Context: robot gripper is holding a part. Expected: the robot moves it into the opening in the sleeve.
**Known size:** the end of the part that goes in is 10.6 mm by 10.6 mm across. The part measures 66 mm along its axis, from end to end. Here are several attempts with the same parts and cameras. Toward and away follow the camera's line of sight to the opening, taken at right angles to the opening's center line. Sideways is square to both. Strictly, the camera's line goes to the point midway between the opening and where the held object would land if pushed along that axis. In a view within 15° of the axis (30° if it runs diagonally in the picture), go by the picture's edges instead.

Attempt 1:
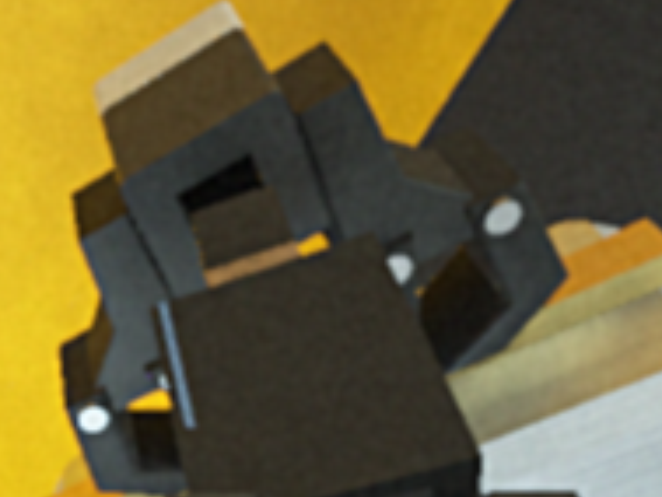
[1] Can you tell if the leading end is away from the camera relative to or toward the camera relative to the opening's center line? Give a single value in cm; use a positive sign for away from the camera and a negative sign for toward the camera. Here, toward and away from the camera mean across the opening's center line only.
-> 0.00
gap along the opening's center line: 0.67 cm

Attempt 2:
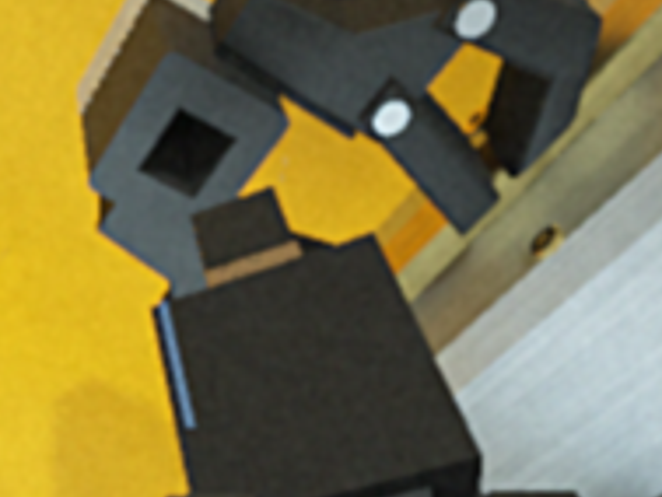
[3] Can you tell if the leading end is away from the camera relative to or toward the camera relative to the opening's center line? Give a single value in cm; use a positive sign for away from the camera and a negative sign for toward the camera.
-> -0.16
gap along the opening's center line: 2.58 cm

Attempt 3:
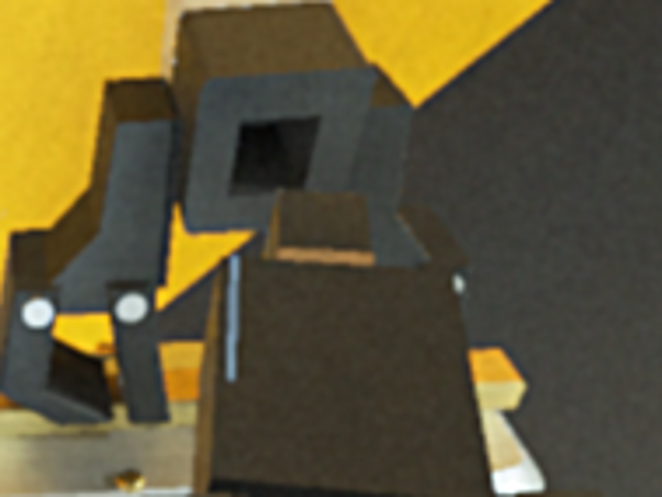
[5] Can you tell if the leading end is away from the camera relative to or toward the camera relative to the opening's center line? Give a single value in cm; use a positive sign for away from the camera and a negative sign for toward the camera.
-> 0.28
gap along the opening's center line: 1.44 cm

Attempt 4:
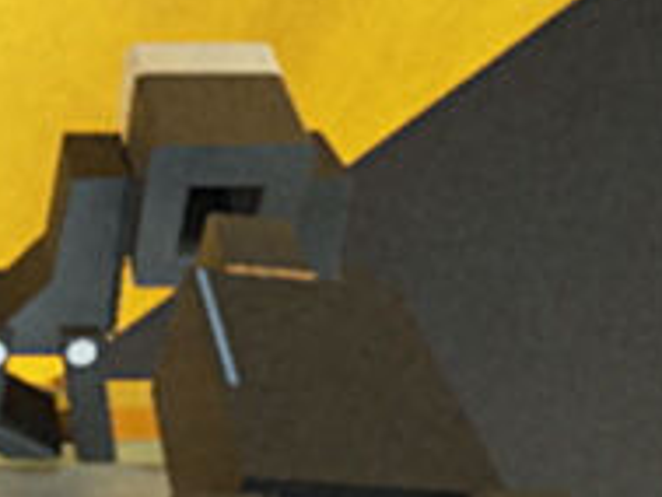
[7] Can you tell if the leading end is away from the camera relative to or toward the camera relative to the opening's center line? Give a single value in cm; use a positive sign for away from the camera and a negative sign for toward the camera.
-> -0.22
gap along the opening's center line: 1.14 cm
